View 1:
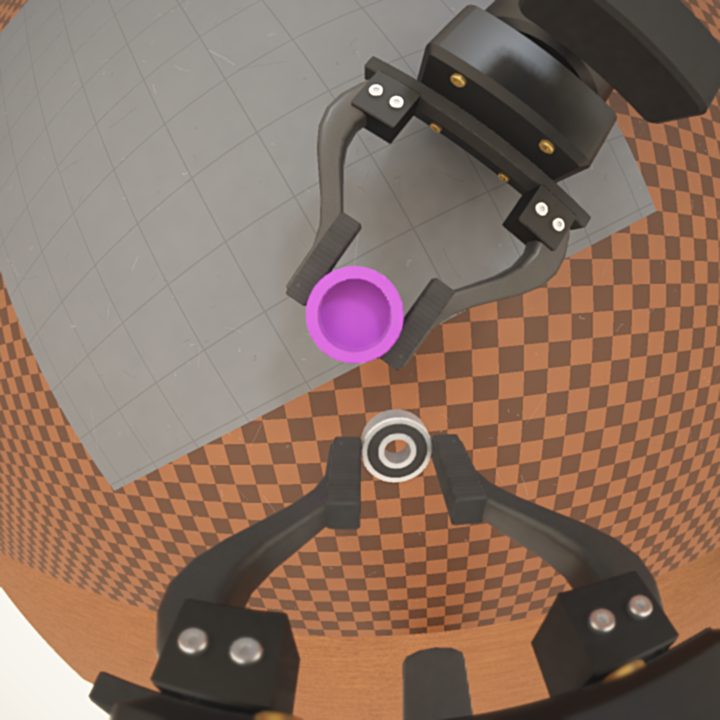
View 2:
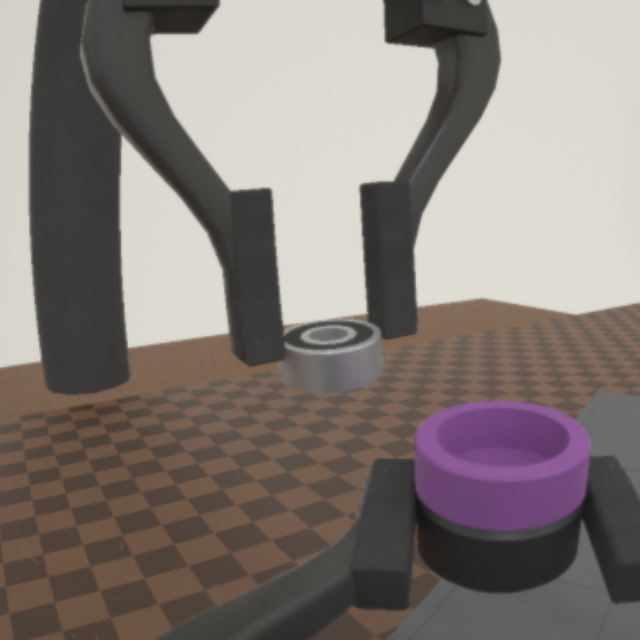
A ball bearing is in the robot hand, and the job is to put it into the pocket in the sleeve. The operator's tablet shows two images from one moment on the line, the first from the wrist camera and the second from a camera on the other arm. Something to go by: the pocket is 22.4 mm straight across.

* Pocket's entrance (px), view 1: (354, 315)
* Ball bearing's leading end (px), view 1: (394, 441)
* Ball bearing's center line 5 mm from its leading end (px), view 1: (396, 447)
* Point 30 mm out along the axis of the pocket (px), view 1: (350, 327)
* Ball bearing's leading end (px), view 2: (331, 371)
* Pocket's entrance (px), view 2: (502, 434)
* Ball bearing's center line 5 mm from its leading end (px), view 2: (329, 349)
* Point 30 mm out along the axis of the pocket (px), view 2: (508, 255)
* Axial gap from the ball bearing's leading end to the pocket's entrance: 1.8 mm
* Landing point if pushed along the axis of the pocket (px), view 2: (331, 379)
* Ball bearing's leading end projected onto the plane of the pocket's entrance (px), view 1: (394, 438)

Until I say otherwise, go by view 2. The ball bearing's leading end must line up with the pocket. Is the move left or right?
Right

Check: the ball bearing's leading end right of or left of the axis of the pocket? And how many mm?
Left, 31.4 mm

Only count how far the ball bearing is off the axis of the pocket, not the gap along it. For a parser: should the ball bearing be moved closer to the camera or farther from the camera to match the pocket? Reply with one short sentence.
It should be moved closer to the camera.

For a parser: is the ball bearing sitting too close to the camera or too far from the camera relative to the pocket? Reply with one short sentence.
It is too far from the camera.

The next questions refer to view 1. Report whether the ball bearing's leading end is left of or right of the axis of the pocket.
Right
